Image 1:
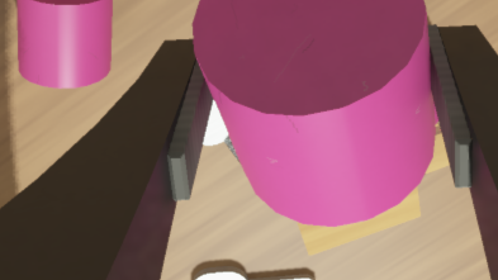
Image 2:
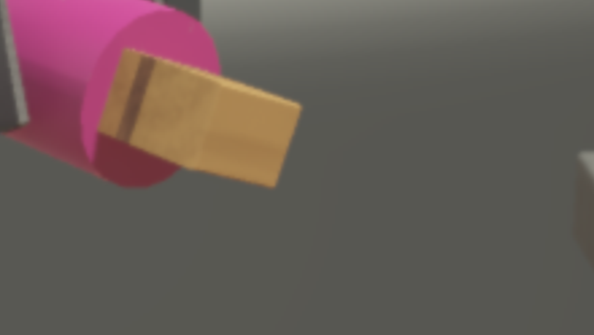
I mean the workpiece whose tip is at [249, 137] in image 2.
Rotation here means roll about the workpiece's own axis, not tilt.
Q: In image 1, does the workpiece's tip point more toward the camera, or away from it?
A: Away

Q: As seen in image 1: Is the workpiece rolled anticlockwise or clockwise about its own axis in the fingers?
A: Anticlockwise

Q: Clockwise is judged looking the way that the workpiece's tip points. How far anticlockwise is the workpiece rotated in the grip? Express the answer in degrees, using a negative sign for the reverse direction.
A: 16
